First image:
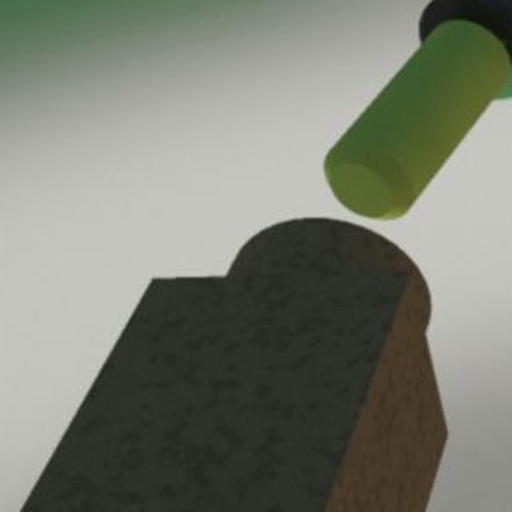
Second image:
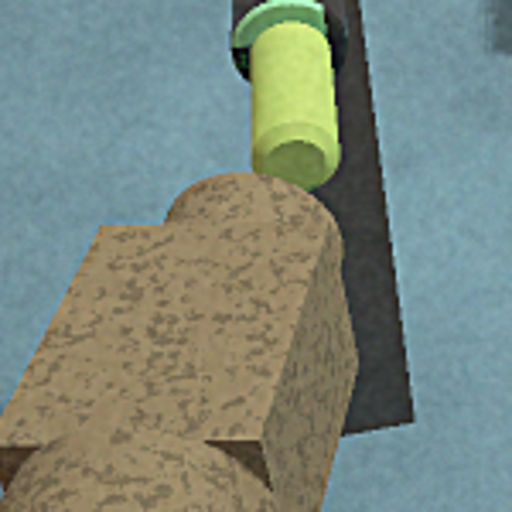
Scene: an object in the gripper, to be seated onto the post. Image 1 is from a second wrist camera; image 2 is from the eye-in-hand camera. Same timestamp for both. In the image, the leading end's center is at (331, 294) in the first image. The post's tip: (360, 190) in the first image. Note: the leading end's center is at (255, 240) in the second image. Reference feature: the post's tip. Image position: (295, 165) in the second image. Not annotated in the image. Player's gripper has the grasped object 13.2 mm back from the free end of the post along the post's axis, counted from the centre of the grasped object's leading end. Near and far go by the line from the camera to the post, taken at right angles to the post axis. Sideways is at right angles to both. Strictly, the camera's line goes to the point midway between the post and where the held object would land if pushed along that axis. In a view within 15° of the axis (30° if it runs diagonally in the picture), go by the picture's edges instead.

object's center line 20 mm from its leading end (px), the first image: (262, 459)
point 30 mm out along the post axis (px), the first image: (179, 413)
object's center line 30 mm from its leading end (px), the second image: (166, 474)
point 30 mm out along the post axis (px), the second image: (304, 349)
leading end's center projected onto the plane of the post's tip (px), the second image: (254, 165)
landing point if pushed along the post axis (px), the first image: (402, 203)

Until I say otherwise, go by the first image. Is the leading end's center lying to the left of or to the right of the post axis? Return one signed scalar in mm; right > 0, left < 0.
3.9

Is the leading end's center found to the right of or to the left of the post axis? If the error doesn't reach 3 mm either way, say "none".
right

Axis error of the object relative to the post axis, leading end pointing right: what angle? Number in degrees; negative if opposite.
-10

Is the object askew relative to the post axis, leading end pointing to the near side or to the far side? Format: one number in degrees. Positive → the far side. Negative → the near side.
10

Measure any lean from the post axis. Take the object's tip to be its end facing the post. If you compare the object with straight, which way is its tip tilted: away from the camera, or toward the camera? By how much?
Away from the camera, 10 degrees

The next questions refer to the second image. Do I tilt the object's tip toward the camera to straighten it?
No.

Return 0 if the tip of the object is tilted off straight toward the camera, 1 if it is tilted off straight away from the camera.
0
